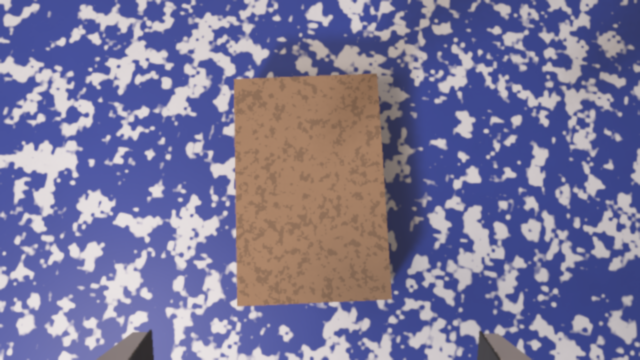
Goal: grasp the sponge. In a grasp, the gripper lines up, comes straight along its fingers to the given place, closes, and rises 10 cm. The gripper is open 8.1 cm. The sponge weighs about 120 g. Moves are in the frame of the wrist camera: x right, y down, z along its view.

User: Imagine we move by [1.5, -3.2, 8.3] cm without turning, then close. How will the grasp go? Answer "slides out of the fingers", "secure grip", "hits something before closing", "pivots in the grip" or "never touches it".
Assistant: hits something before closing
